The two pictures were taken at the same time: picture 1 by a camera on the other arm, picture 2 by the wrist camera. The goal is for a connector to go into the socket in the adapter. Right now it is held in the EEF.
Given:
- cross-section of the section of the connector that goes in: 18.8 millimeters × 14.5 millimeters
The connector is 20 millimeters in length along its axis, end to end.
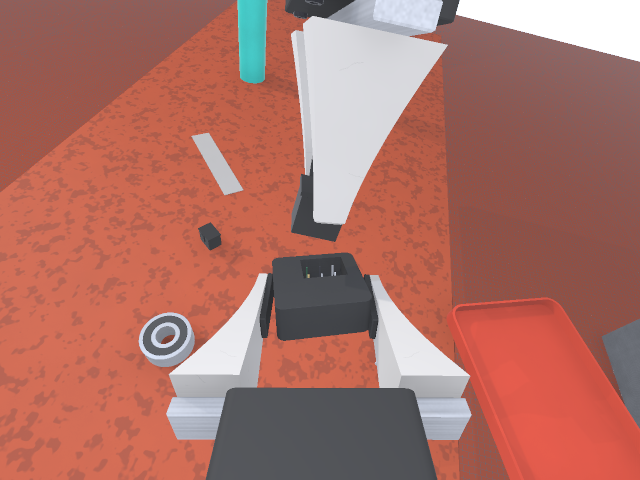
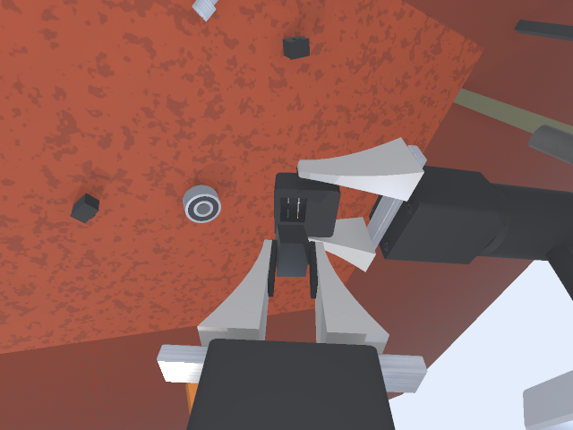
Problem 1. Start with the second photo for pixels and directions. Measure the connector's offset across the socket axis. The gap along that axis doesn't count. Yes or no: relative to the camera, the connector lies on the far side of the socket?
Yes
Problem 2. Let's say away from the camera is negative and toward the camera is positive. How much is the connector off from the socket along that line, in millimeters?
-4.4 mm
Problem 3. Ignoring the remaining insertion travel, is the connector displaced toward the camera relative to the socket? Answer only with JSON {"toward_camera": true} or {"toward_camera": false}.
{"toward_camera": false}
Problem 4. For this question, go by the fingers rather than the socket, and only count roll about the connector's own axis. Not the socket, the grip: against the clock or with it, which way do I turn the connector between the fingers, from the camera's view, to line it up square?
against
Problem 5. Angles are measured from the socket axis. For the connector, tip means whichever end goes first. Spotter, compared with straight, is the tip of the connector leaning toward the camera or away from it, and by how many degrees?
Away from the camera, 15.3°
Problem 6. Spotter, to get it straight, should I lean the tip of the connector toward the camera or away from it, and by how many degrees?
Toward the camera, 15.3°
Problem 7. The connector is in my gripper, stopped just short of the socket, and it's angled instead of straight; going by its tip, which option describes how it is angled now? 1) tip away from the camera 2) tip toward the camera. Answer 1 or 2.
1
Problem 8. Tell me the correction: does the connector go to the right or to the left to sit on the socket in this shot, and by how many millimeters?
To the right, 2.1 millimeters
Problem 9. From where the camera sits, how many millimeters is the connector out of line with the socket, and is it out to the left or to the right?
2.1 mm, to the left
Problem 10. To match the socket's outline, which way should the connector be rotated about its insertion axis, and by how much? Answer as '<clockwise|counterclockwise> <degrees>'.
counterclockwise 4.9
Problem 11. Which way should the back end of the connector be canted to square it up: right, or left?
It should be canted left.
